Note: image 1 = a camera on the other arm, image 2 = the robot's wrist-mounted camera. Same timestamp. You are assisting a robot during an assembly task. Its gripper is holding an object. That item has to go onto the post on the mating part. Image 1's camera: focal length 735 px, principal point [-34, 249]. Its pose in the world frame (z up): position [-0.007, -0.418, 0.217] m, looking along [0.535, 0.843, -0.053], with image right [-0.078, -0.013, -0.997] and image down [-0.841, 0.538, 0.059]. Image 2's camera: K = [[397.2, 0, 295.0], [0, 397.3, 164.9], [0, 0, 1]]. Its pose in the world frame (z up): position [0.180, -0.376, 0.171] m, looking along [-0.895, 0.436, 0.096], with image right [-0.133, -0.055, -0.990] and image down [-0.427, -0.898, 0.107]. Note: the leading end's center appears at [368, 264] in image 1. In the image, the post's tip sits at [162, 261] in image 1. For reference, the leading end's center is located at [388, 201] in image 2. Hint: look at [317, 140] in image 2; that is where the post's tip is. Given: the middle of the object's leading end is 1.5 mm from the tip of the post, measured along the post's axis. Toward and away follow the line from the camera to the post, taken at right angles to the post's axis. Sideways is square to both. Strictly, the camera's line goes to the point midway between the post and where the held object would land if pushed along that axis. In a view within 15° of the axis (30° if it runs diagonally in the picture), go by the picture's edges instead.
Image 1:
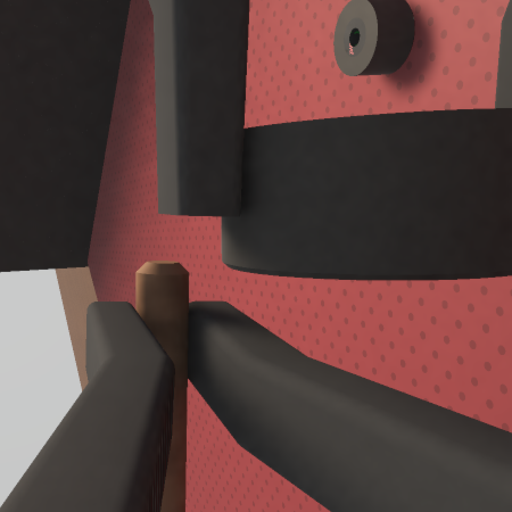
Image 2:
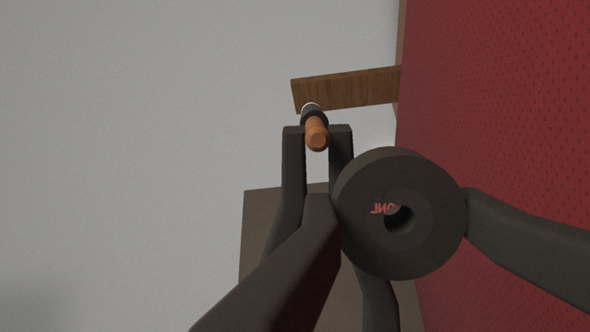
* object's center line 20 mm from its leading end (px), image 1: [368, 126]
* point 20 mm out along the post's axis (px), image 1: [164, 148]
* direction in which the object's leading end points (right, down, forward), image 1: [0.04, 1.00, 0.07]
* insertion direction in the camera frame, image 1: [0.01, 1.00, 0.07]
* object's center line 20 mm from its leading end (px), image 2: [399, 220]
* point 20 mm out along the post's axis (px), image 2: [320, 148]
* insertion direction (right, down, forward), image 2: [0.03, -0.19, 0.98]
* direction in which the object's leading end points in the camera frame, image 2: [0.06, -0.19, 0.98]
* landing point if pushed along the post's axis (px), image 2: [387, 200]
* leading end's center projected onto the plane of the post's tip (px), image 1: [367, 275]

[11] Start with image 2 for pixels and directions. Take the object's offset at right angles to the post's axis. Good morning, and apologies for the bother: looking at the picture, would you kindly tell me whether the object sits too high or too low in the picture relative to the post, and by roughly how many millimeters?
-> Too low, by 21.7 mm

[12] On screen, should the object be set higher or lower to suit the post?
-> higher

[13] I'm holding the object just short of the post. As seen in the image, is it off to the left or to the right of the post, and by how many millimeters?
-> To the right, 25.2 mm

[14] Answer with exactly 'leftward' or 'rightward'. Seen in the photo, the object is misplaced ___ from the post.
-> rightward

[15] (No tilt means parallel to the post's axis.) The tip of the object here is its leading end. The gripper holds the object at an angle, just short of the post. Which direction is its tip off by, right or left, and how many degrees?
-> Right, 2 degrees
